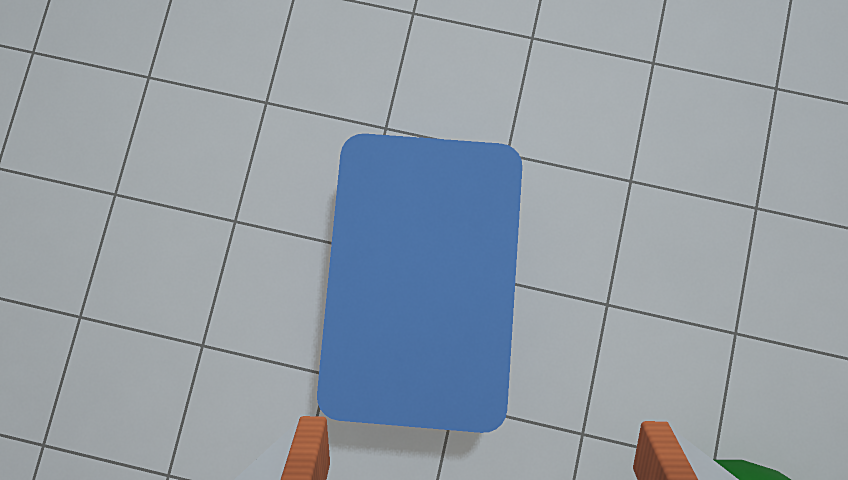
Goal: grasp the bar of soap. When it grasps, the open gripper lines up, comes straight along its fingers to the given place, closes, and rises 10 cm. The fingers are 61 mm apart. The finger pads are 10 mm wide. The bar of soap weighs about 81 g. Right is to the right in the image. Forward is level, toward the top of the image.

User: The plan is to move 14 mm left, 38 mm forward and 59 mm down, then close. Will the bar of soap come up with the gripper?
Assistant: Yes.
